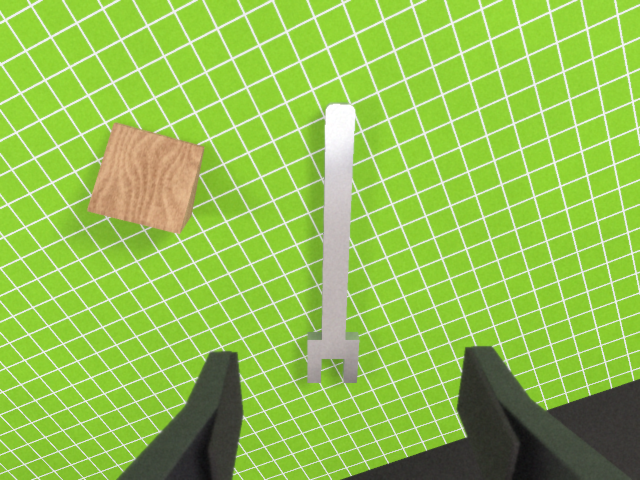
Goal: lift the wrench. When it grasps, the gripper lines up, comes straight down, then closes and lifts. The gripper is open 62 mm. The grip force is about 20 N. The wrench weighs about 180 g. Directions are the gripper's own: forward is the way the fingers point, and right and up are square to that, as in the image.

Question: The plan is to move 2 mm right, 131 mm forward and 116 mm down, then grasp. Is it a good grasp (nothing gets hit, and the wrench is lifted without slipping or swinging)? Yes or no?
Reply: Yes

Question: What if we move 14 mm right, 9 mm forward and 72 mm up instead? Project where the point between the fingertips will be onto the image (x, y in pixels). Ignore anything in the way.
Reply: [412, 112]

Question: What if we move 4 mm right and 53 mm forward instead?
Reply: [349, 287]
